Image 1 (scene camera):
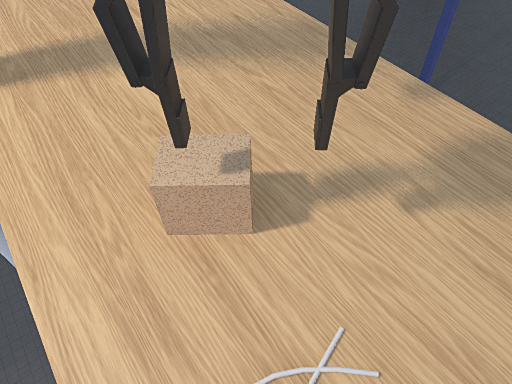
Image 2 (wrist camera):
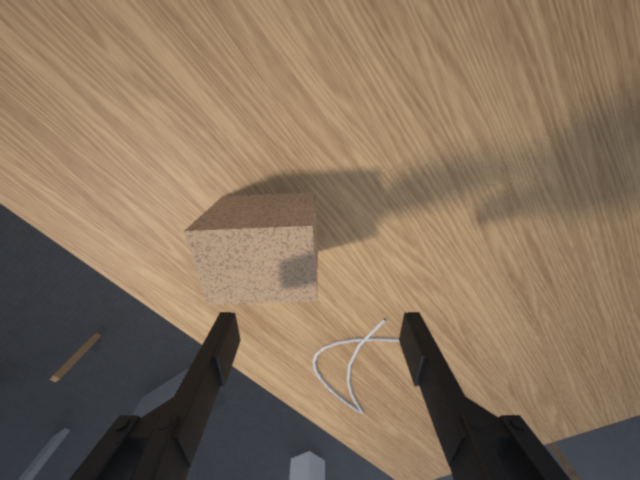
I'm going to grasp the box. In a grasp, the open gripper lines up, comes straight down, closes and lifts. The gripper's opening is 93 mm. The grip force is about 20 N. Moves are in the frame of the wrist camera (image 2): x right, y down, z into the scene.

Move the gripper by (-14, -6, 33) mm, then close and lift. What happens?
The fingers miss it, and close on air.

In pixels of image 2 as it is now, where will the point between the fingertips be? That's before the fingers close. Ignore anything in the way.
(299, 302)

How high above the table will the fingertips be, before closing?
76 mm

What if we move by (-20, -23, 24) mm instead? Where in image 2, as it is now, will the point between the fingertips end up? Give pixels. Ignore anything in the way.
(289, 280)

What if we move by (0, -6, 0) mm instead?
(319, 315)

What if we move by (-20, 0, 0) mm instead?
(285, 326)
